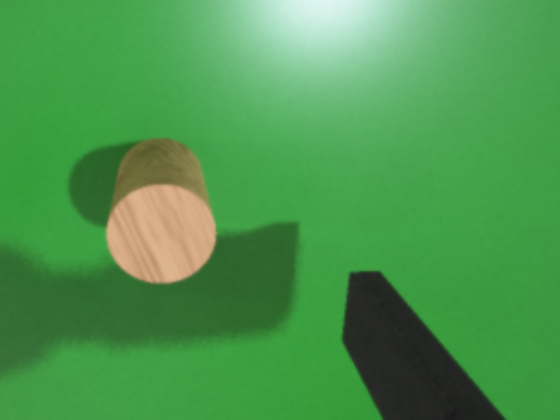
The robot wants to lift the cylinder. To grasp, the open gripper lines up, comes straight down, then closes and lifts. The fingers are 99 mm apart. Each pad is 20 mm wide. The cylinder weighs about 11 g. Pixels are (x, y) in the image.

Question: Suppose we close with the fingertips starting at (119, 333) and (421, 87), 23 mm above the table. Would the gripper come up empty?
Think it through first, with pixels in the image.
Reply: Way in: clear.
The fingers overlap it by 14 mm from their tips.
They only catch its edge, so the first finger pushes it aside.
Answer: Yes
